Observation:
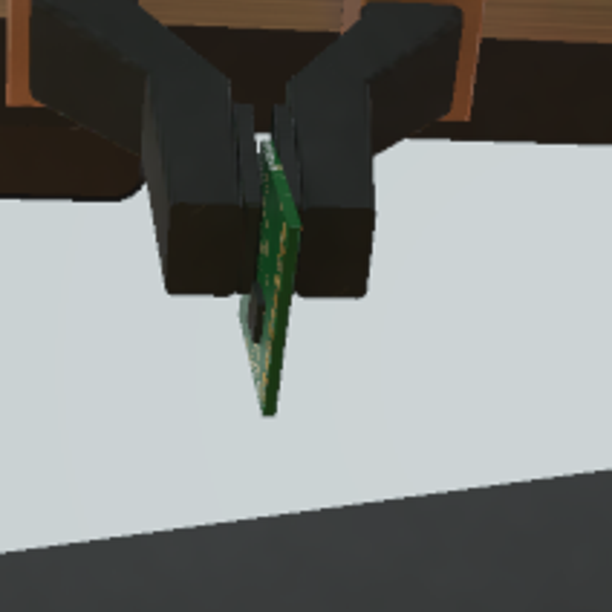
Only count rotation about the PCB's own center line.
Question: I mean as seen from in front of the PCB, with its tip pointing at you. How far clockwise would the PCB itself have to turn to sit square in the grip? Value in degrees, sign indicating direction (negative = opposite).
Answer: -4
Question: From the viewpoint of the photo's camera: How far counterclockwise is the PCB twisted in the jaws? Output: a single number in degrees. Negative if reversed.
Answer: -4
